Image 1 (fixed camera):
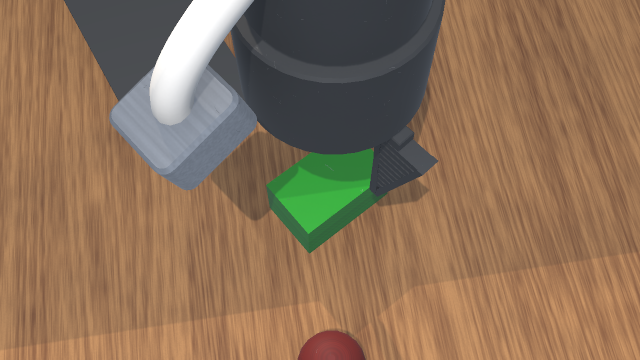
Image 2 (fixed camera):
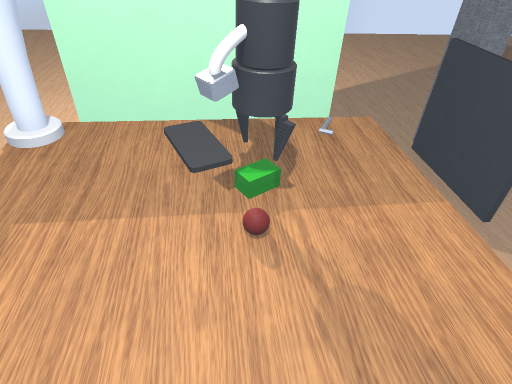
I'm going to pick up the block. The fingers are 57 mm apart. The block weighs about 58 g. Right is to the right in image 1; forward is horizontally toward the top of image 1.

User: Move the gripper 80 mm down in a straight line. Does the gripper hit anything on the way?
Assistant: Yes
